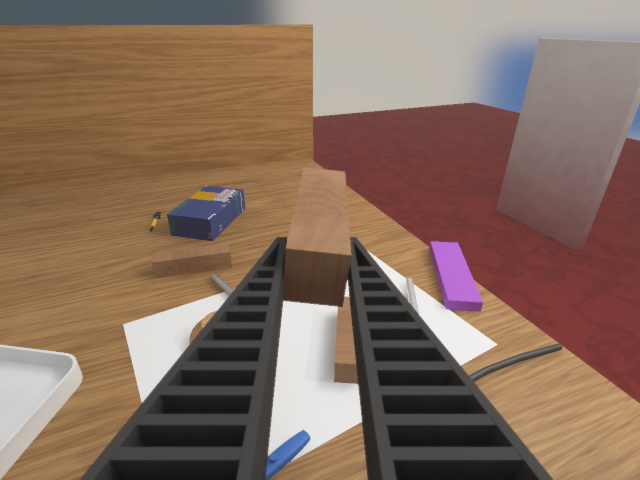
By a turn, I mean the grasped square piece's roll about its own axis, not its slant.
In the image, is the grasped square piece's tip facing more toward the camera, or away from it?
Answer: away
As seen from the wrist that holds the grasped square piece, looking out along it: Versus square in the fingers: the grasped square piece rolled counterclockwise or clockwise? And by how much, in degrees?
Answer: clockwise, 6°
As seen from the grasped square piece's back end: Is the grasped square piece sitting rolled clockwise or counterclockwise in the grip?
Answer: clockwise
